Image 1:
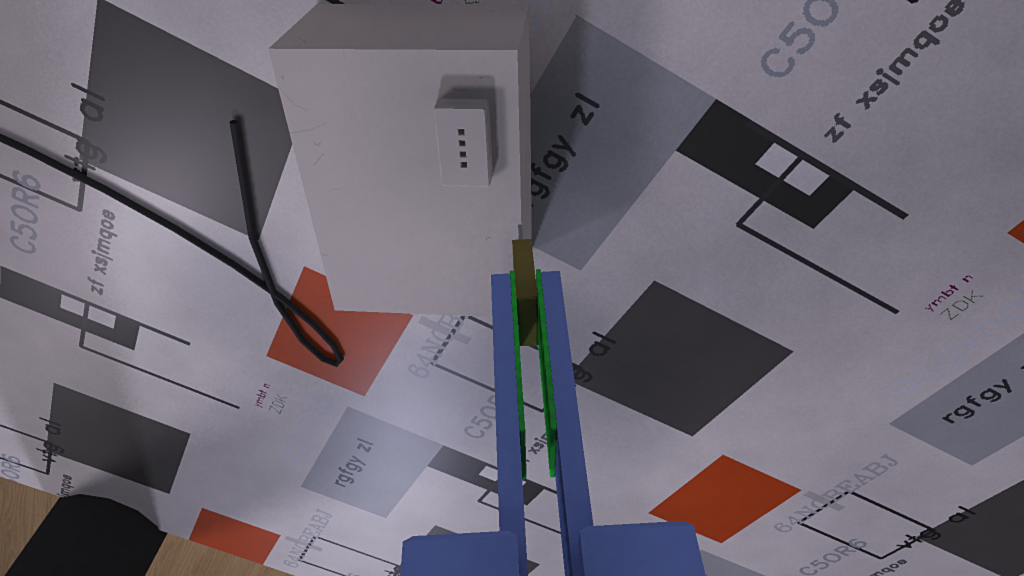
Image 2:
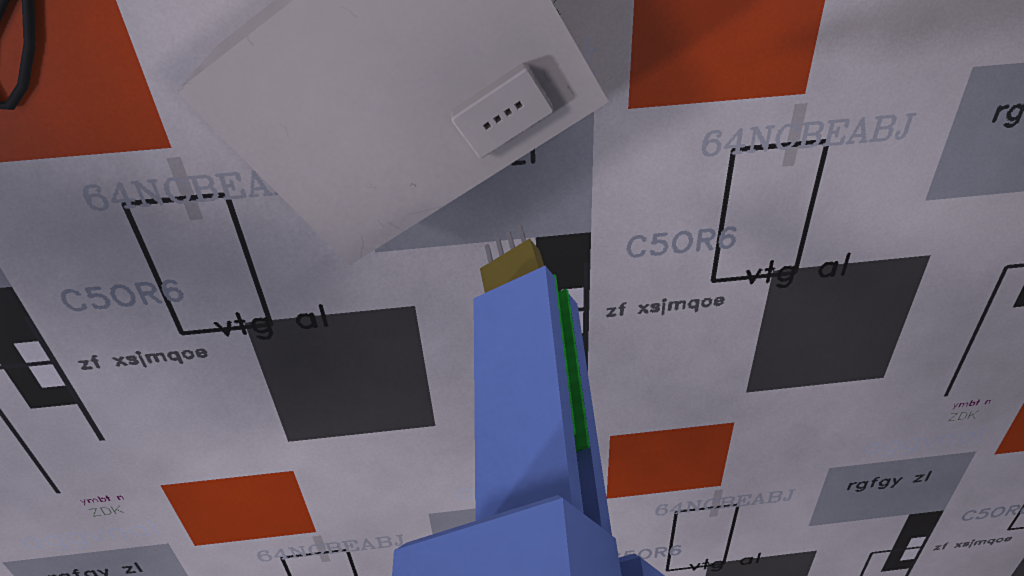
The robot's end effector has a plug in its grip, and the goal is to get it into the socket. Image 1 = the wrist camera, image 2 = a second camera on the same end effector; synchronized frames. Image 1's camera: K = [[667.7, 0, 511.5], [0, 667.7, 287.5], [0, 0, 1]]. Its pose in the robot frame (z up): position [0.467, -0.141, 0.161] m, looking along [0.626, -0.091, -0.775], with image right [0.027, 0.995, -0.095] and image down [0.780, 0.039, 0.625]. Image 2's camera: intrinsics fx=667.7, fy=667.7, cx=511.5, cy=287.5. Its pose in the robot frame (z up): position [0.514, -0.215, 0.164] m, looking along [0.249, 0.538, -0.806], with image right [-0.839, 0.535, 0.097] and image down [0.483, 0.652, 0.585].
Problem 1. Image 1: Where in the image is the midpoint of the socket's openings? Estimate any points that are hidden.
[462, 148]
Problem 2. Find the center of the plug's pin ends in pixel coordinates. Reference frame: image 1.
[520, 242]
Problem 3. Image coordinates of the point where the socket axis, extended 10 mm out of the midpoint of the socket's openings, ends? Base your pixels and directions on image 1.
[455, 172]
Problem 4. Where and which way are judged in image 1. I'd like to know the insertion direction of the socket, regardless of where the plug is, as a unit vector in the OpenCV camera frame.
[0.10, -0.63, 0.77]
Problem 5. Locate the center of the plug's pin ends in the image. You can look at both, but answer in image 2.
[503, 235]
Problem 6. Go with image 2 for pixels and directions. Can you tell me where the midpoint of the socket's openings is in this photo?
[503, 115]
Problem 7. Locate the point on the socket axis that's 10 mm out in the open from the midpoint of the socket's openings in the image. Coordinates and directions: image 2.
[507, 135]
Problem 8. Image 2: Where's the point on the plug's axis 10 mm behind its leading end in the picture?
[511, 269]
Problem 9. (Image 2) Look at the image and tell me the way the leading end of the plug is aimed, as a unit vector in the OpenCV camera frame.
[-0.17, -0.67, 0.73]
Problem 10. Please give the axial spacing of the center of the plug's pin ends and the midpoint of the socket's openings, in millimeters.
18.3
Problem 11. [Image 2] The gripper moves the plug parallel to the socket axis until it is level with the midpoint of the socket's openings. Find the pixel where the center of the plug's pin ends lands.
[495, 192]
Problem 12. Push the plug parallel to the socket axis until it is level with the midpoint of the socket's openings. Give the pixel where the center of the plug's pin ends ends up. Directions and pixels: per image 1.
[527, 194]
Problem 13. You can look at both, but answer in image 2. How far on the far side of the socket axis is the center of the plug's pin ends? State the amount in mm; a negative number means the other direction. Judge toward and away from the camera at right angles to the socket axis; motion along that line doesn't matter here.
+16.7
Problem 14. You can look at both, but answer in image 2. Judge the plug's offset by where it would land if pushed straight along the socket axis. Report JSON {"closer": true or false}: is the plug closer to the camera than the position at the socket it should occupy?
{"closer": false}
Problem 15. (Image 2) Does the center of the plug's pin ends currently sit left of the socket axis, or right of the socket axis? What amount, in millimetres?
4.5 mm left
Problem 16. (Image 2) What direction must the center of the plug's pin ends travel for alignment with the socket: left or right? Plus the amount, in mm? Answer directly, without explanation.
4.5 mm right
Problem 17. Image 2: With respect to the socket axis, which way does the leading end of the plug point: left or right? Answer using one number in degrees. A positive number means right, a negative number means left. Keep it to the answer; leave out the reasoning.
-3
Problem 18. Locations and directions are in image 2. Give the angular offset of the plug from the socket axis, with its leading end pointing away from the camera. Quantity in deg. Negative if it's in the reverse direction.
-7
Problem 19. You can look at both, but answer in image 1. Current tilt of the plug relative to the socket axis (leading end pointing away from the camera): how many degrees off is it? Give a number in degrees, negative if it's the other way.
+2
